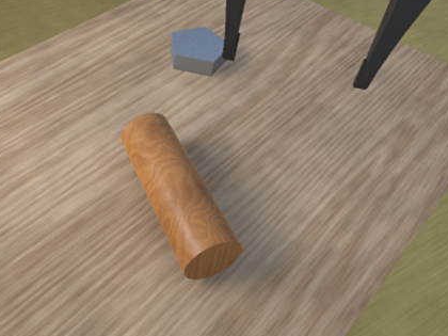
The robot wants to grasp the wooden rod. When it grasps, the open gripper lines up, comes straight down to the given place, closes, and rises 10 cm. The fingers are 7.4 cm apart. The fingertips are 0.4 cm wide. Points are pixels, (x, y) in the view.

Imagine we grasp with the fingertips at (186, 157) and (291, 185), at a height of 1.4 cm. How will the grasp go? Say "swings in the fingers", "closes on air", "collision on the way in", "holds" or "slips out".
collision on the way in
